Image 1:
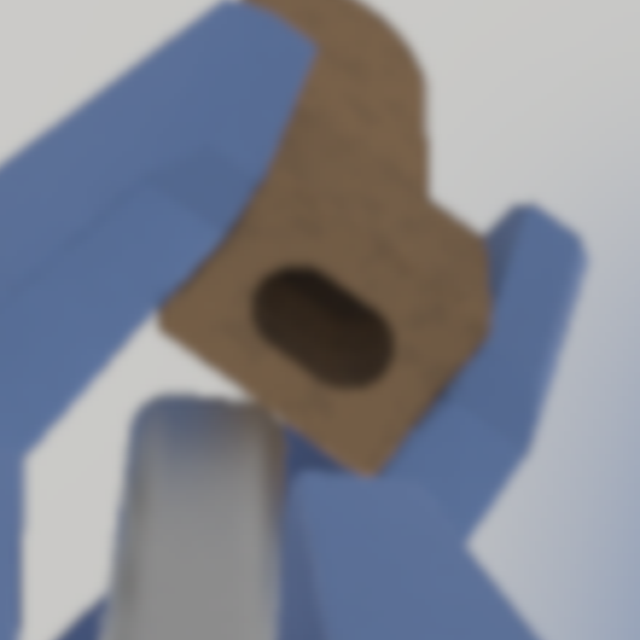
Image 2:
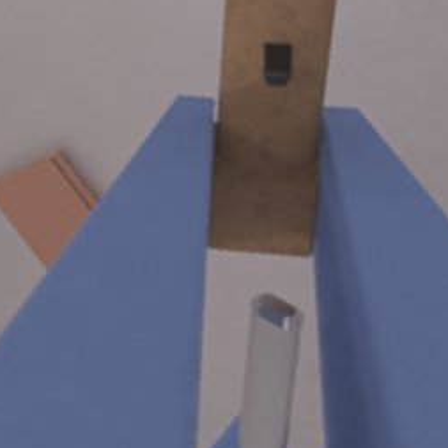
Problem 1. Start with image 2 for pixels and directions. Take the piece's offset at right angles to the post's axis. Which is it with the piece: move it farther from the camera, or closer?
Move it closer to the camera, 3.3 mm.

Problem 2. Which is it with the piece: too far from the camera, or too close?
Too far from the camera, 3.3 mm.

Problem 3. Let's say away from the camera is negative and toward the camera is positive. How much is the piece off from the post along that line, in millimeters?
-3.3 mm

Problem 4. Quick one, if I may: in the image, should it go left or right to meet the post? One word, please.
right

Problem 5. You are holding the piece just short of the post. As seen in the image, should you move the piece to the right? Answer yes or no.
Yes

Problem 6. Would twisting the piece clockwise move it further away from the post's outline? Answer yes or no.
No

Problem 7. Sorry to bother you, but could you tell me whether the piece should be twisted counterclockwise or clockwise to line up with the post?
Clockwise
